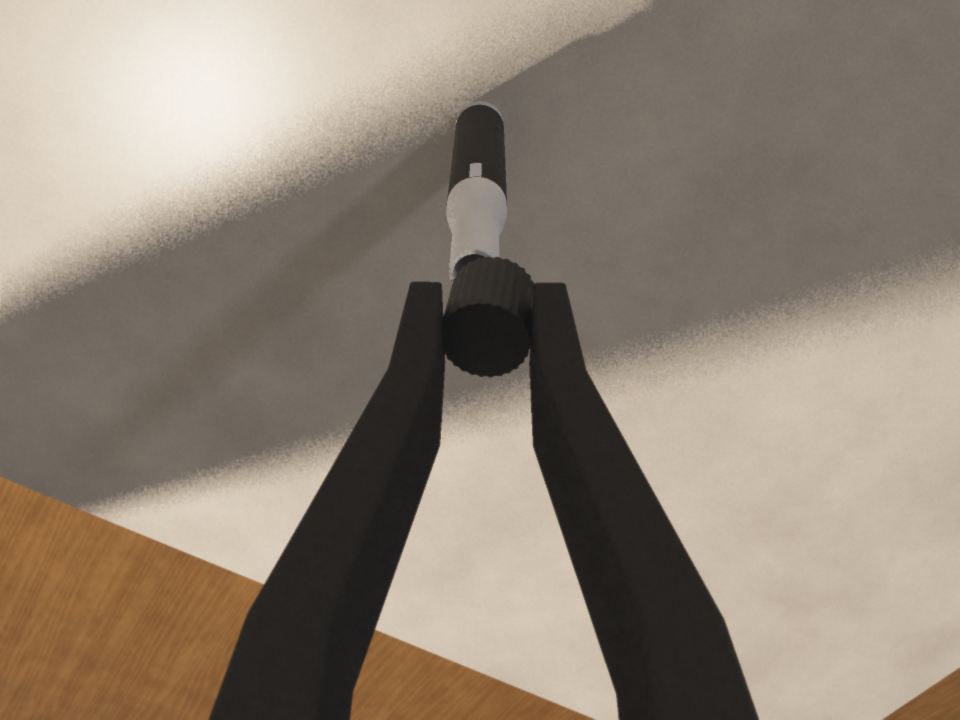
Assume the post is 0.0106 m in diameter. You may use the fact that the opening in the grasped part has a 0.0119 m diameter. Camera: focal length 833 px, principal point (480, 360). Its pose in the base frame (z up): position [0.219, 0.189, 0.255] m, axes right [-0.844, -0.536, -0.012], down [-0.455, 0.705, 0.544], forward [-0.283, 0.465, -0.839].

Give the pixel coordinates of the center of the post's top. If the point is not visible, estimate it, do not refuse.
(474, 272)

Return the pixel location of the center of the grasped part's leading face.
(493, 293)

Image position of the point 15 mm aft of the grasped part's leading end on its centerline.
(485, 339)

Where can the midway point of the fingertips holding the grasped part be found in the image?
(487, 325)

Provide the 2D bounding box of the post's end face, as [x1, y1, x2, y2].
[449, 249, 499, 295]

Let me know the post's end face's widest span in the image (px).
51 px

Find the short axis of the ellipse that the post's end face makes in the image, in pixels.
45 px

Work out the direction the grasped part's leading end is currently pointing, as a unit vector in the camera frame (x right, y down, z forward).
[0.12, -0.61, 0.79]

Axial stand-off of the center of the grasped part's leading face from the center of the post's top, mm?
15.2 mm

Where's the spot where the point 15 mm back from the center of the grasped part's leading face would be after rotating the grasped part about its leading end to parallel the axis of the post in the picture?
(494, 334)

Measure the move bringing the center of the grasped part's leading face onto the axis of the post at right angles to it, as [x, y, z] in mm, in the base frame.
[1.6, 5.0, 0.0]

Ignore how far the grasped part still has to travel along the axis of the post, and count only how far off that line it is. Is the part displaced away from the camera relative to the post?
No

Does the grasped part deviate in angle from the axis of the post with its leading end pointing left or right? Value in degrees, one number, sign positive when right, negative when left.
+6

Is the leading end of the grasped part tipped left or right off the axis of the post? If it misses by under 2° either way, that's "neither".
right

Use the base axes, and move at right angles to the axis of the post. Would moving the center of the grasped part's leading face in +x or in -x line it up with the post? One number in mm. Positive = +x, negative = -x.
+1.6

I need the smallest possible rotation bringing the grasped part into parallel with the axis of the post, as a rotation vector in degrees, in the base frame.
[7, -3, 0]

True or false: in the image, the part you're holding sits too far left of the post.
False

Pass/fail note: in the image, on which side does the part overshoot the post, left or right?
Right

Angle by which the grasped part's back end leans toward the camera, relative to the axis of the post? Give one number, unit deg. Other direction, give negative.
-5

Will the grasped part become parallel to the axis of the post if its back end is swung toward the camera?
yes

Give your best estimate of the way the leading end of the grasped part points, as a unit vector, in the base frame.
[-0.05, -0.13, -0.99]
